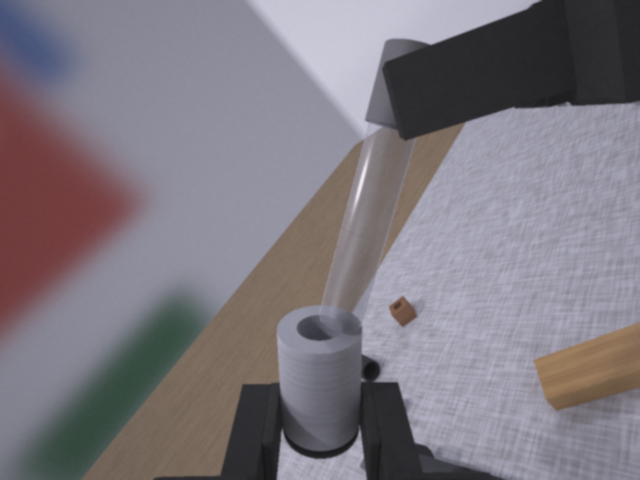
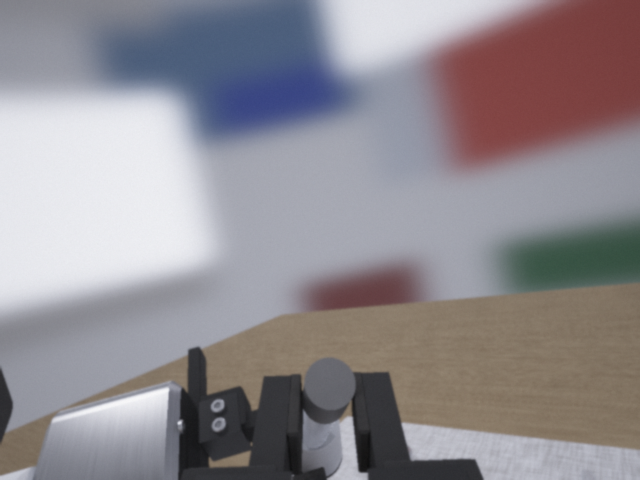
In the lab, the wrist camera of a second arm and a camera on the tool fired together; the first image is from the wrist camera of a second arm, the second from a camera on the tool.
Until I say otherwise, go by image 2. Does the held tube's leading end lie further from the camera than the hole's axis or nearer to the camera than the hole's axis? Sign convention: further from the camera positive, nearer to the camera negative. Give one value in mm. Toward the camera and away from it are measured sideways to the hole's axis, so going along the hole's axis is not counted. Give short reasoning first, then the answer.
Image 2: tip at (313, 432), hole at (312, 421)
Image 1: tip at (339, 322), hole at (319, 327)
Let g be the gap along the axis, d the offset away from image 2's camera, and s the offset to the right in image 2
s ≈ -0.4 mm
In image 2 it looks -3.5 mm out along the axis: 0.42 g + 0.91 d = -3.5
In image 1 it looks 0.9 mm out along the axis: 0.84 g + 0.01 d + 0.55 s = 0.9
Solving: g = 1.4 mm, d = -4.5 mm
=> -4.5
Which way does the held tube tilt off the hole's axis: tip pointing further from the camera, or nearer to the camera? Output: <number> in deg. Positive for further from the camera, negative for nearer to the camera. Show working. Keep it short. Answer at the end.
Tip at (313, 432)
50 mm back along its center line: (326, 393)
If it were straight, that would be at (296, 352)
The difference has a component of 42.8 px nearer to the camera
At about 3.5 px/mm, that's 42.8 / 3.5 = 12.2 mm
Its tail end leans asin(12.2 / 50) = 14° that way, so its tip points further from the camera
=> 14
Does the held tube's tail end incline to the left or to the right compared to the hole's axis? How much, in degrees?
Right, 6°
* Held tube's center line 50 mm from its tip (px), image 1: (401, 96)
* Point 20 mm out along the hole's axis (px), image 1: (318, 246)
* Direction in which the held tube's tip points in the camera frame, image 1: [-0.23, 0.94, 0.24]
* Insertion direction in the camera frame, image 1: [0.01, 0.94, 0.35]
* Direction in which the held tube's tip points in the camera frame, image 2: [-0.08, 0.59, 0.80]
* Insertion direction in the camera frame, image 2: [0.08, 0.75, 0.65]
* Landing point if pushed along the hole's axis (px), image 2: (313, 434)
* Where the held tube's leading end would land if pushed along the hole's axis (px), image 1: (339, 328)
